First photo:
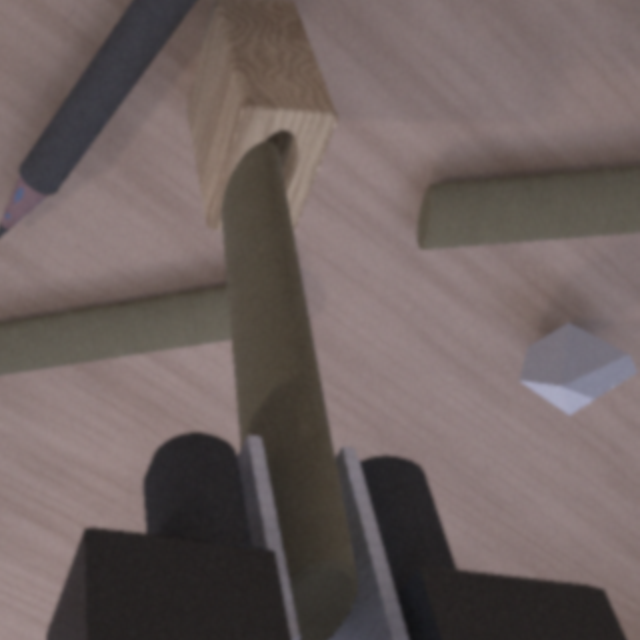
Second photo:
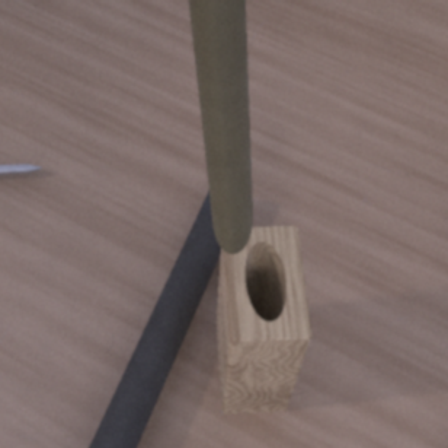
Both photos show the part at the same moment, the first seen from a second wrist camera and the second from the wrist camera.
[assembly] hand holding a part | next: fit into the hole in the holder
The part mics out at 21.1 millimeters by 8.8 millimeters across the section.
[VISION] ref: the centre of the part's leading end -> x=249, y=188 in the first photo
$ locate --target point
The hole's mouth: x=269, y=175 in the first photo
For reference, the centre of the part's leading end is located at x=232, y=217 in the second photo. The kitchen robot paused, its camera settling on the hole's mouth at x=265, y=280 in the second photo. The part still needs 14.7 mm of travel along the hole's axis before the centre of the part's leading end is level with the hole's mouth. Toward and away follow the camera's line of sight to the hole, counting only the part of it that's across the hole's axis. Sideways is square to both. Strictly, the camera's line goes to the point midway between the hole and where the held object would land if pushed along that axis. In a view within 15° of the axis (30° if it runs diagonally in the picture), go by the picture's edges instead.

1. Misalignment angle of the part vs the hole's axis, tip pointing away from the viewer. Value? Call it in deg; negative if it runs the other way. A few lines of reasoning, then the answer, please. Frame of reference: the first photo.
Tip at x=249, y=188
50 mm back along its center line: x=273, y=374
If it were straight, that would be at x=299, y=397
The difference has a component of 25.8 px toward the viewer
At about 4.44 px/mm, that's 25.8 / 4.44 = 5.8 mm
Its tail end leans asin(5.8 / 50) = 7° that way, so its tip points away from the viewer
=> 7
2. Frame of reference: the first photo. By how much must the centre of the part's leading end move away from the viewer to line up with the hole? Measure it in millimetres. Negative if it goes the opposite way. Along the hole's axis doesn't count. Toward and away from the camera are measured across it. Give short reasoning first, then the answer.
The first photo: tip at x=249, y=188, hole at x=269, y=175
The second photo: tip at x=232, y=217, hole at x=265, y=280
Let g be the gap along the axis, d the offset away from the first photo's camera, and s the offset to the right in the first photo
s ≈ -4.1 mm
In the first photo it looks 1.4 mm out along the axis: 0.62 g + 0.78 d + 0.01 s = 1.4
In the second photo it looks 12.1 mm out along the axis: 0.54 g - 0.65 d + 0.54 s = 12.1
Solving: g = 14.7 mm, d = -9.8 mm
=> 9.8
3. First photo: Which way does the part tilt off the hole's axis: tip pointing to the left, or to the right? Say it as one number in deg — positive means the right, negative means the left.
3
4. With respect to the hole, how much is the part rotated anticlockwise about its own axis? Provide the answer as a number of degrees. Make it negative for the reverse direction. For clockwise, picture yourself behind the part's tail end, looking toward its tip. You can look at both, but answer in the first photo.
-3
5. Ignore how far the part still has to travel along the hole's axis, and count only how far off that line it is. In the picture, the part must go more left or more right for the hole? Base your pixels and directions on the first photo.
More right
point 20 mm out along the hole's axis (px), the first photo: x=286, y=240
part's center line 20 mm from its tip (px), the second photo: x=227, y=148
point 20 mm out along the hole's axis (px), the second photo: x=275, y=228
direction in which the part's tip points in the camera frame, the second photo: [0.08, 0.51, 0.86]
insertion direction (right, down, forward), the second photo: [-0.02, 0.44, 0.90]
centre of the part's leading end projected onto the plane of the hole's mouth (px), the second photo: x=229, y=255
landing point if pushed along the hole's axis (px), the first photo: x=238, y=142
